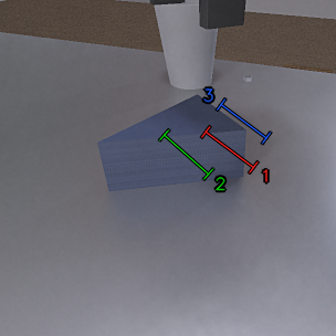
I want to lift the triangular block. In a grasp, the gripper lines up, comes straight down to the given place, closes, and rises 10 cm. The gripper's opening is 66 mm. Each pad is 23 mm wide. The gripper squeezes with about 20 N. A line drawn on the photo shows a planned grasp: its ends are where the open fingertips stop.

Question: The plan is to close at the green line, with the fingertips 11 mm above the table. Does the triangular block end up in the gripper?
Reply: Yes.
